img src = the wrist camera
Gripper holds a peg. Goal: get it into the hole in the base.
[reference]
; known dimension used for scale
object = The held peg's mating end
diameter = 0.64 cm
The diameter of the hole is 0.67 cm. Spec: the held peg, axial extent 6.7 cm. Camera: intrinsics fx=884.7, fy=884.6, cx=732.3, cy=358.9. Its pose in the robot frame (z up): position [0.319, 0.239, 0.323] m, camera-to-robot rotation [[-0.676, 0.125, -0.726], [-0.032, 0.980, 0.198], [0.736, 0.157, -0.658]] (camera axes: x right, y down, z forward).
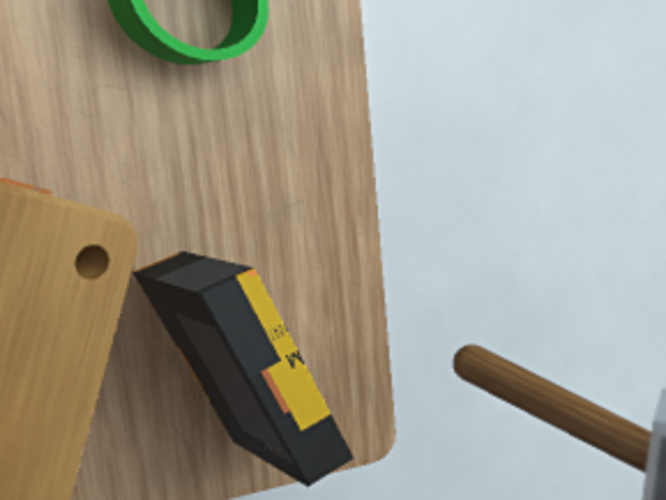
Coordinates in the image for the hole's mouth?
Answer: (93, 262)

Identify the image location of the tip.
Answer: (457, 355)

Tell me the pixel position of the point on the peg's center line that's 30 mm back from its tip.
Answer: (608, 432)

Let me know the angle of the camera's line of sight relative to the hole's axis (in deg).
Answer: 39°

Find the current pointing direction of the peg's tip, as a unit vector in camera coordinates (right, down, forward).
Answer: [-0.88, -0.41, 0.23]

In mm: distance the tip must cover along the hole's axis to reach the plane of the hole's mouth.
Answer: 81 mm

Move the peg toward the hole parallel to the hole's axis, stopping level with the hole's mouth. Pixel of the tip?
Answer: (93, 262)

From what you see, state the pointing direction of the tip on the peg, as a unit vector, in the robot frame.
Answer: [0.38, -0.33, -0.87]

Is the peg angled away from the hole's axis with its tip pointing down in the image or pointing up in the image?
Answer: Up

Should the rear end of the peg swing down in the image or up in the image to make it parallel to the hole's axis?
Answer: Up

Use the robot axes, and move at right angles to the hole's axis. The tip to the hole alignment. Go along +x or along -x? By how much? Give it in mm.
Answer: 0 mm

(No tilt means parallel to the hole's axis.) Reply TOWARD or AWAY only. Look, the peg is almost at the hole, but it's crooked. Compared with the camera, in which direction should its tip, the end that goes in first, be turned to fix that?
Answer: AWAY

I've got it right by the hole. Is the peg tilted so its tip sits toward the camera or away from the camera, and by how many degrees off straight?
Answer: Tip toward the camera, 2°

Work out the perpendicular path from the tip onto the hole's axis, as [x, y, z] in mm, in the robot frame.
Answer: [0.0, 0.0, 0.0]
